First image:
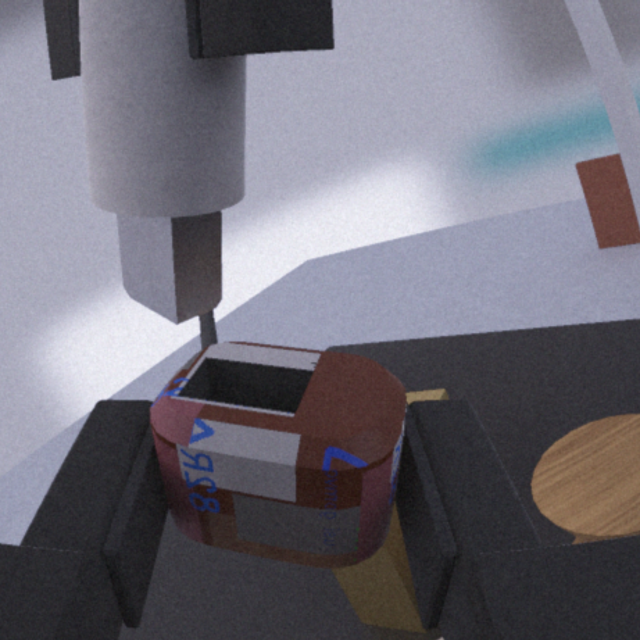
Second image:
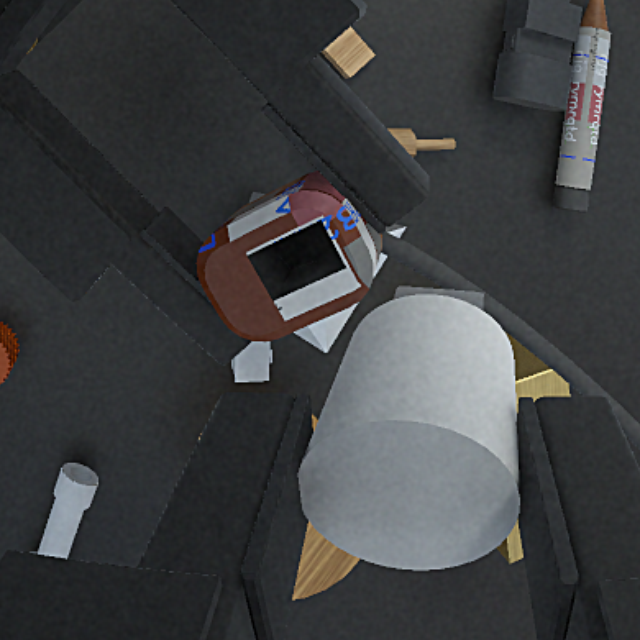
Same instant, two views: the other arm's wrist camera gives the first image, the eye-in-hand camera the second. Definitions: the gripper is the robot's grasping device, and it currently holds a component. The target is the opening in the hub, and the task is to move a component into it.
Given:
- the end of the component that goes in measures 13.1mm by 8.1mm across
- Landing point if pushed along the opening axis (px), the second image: (439, 308)
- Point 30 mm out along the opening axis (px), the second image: (242, 350)

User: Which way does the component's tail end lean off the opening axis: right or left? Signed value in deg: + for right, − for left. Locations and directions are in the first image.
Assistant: 3

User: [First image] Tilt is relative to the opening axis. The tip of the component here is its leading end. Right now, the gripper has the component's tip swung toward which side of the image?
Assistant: Left

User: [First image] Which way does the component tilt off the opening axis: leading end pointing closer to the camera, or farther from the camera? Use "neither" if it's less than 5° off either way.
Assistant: neither

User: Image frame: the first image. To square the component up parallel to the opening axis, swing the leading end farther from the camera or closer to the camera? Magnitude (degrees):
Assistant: Closer, 2°
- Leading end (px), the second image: (439, 309)
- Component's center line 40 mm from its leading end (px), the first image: (162, 13)
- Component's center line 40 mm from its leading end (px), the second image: (411, 471)

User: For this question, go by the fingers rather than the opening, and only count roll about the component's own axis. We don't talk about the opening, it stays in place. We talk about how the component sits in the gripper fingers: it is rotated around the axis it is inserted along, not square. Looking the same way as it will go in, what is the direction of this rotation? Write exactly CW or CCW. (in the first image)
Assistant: CW
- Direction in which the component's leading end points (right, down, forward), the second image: [0.07, -0.45, 0.89]
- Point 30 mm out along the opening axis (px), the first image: (228, 104)
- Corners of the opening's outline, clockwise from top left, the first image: (205, 356), (314, 370), (295, 414), (176, 396)
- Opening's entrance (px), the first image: (246, 383)

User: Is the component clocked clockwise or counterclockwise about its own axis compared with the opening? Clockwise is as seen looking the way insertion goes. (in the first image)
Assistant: Clockwise

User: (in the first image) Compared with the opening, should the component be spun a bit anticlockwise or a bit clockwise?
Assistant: anticlockwise
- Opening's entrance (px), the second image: (296, 261)
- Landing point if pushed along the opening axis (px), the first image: (172, 306)
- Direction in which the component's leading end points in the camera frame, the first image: [-0.04, 0.85, 0.52]

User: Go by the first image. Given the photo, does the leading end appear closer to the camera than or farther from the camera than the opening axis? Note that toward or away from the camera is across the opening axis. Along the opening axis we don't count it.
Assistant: Farther

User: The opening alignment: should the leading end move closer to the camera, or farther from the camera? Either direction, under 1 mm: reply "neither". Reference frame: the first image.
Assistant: Closer
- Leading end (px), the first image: (172, 303)

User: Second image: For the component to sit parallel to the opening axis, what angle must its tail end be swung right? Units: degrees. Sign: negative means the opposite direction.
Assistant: 3
